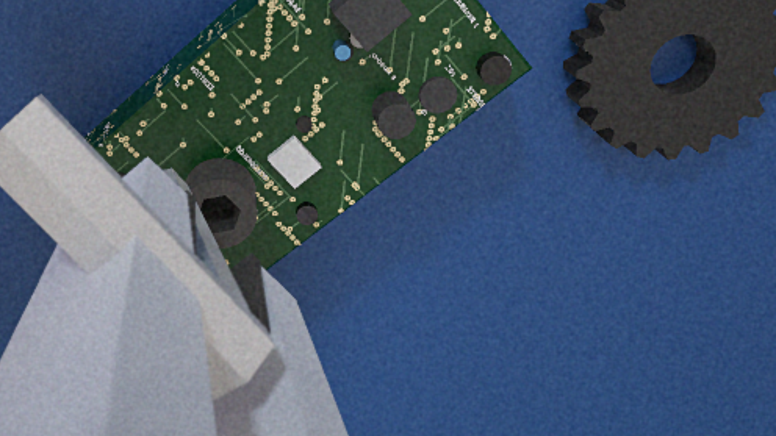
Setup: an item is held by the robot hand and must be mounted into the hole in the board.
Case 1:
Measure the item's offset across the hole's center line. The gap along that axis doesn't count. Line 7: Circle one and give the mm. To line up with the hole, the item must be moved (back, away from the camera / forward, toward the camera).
Back, away from the camera, 10.5 mm

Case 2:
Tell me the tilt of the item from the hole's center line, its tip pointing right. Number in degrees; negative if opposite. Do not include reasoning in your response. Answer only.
-6

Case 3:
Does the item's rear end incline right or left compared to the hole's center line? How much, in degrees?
6 degrees right

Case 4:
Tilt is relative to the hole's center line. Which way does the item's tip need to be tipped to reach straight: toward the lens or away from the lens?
Toward the lens, by 15°.

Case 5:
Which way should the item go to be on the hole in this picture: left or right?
right
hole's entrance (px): x=218, y=214
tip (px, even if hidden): x=164, y=190
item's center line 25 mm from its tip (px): x=173, y=218
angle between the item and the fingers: 18 degrees
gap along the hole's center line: 14.2 mm
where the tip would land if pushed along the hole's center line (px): x=170, y=161
